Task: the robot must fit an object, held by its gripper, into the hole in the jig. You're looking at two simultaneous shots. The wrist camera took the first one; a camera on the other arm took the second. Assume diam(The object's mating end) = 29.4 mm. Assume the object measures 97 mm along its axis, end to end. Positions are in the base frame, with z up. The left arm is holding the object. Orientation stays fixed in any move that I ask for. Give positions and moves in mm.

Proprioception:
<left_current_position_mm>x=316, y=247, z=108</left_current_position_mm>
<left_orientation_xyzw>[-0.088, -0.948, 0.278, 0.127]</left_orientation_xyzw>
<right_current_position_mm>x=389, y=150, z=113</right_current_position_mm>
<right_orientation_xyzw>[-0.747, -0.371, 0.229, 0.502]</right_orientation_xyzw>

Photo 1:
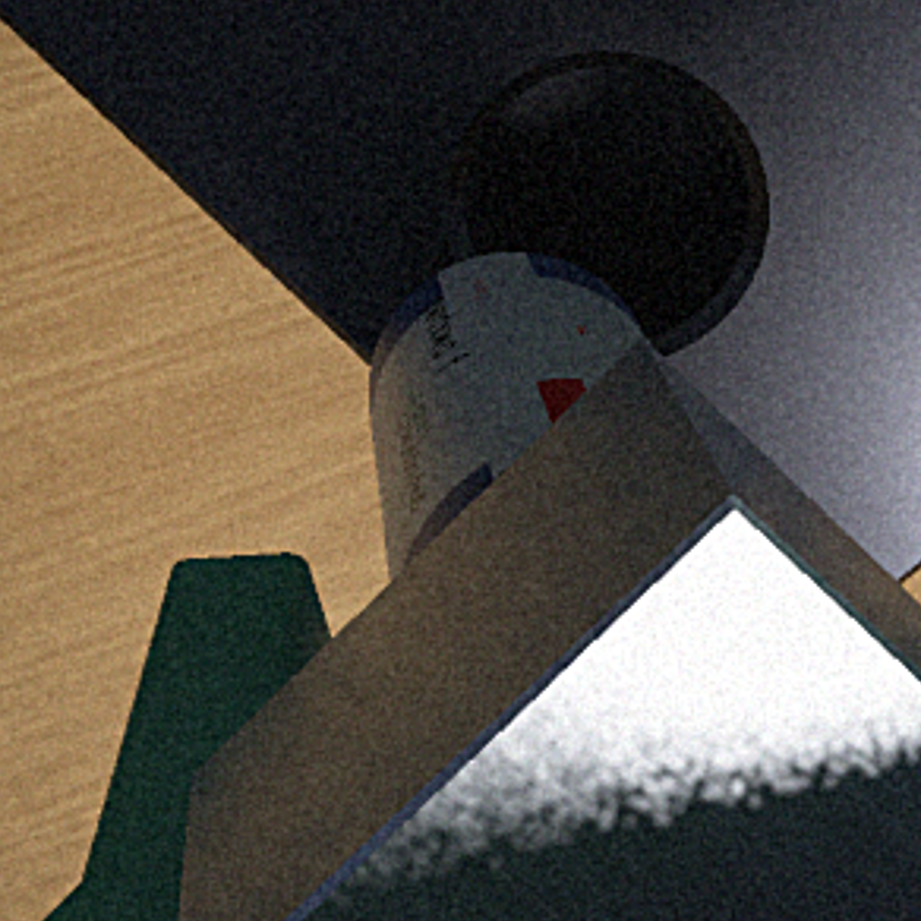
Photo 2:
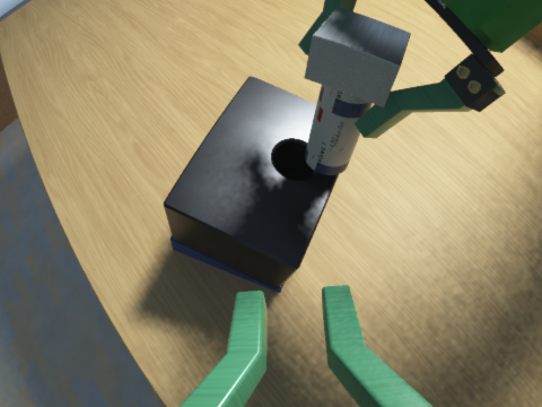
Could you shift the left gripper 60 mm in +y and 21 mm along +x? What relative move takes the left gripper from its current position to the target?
x=21, y=60, z=0
